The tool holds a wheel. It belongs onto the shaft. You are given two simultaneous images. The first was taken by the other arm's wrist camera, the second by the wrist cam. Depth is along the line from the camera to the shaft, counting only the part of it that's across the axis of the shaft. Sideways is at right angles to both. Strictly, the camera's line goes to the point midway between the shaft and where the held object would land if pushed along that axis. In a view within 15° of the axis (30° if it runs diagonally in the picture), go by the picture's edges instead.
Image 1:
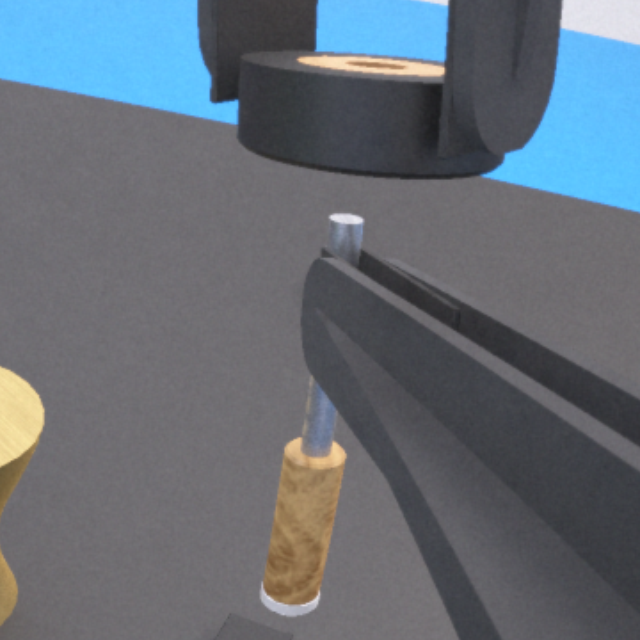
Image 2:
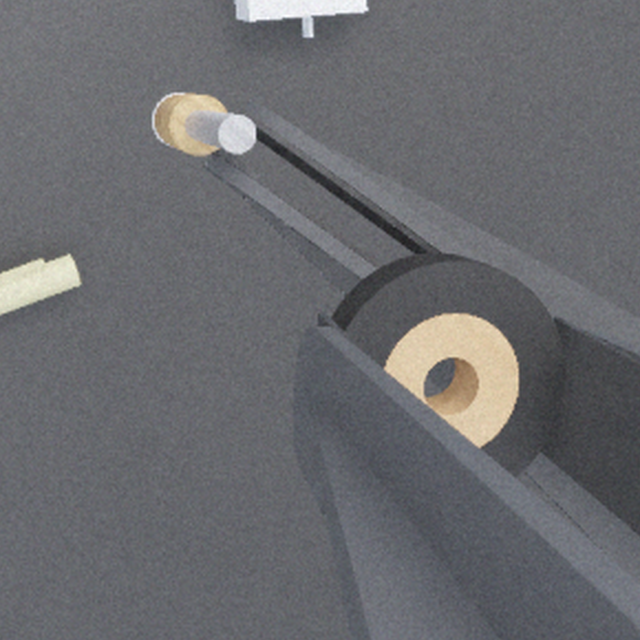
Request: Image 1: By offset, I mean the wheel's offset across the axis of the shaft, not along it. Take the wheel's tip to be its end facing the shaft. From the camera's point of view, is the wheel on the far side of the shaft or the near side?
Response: The near side

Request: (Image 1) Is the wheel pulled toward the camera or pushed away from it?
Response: pulled

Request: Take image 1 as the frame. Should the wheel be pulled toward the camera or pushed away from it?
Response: pushed

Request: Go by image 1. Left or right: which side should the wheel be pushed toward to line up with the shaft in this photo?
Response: left

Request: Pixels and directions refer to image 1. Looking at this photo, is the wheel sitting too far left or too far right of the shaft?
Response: It's sitting too far right.

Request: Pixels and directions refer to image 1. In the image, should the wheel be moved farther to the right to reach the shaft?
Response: No

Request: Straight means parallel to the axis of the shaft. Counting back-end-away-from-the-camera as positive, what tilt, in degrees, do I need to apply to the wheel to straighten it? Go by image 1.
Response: -2 degrees
